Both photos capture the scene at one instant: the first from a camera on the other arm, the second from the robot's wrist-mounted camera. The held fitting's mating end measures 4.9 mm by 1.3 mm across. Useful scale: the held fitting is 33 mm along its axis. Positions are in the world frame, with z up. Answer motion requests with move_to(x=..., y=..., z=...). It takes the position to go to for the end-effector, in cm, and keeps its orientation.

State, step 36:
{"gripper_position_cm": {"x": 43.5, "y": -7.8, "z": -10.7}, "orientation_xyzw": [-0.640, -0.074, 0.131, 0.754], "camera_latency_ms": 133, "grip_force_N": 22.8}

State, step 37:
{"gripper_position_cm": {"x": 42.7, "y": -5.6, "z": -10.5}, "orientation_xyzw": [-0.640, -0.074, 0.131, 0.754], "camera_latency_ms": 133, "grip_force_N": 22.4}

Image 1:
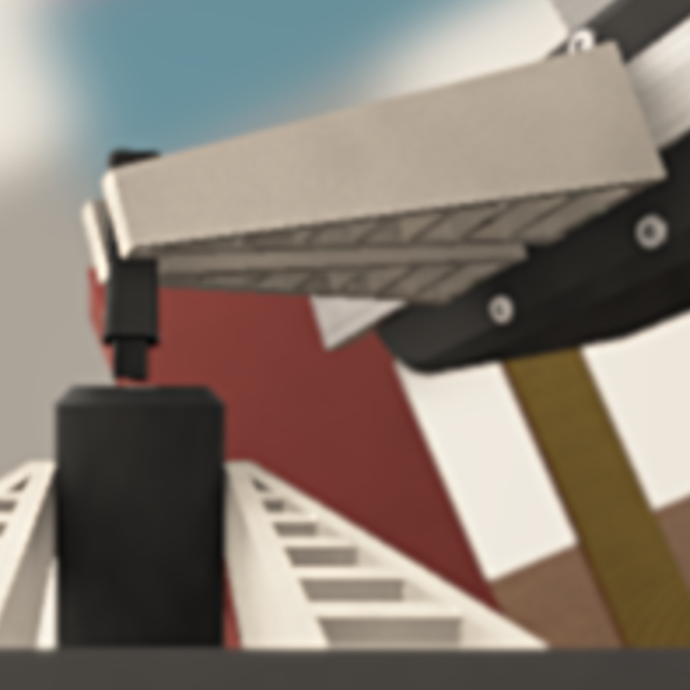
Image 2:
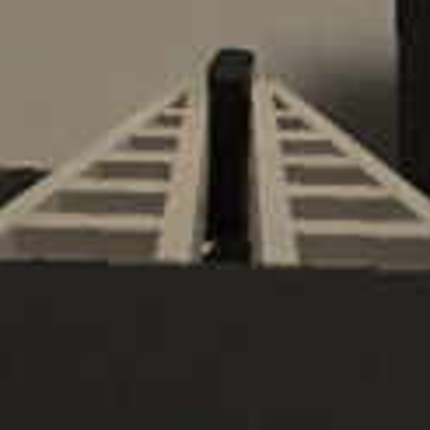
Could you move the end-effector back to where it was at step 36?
move_to(x=43.5, y=-7.8, z=-10.7)

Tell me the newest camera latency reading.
133 ms
